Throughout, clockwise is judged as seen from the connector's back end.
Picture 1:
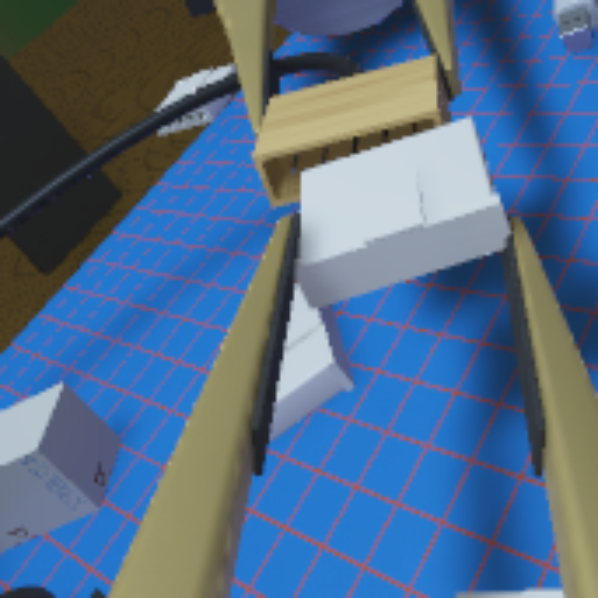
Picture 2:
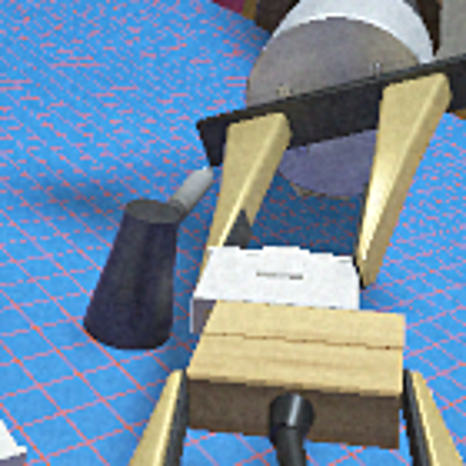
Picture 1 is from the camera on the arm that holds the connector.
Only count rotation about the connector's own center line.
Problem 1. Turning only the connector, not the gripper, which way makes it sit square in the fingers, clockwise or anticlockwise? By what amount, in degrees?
clockwise, 19 degrees
